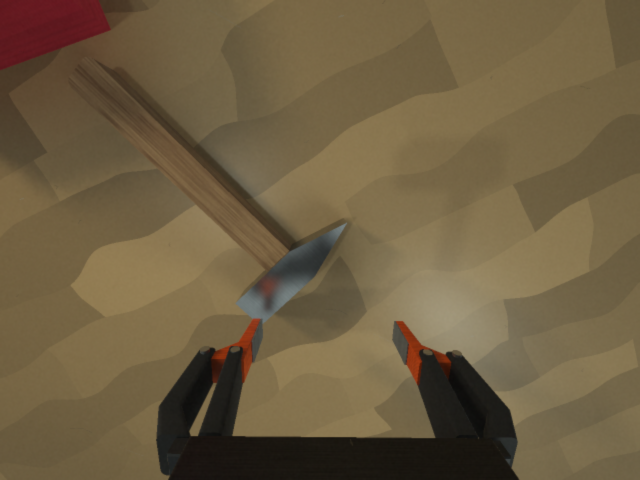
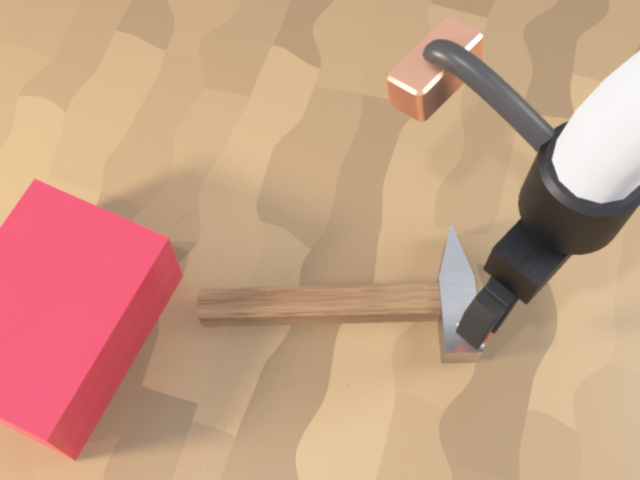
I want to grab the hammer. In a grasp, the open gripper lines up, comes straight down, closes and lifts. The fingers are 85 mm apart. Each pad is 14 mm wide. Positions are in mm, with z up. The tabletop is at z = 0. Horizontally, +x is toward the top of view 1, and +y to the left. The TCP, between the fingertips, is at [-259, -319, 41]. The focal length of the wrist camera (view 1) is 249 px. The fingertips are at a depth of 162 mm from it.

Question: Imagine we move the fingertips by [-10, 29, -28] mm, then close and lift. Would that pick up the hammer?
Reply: No.
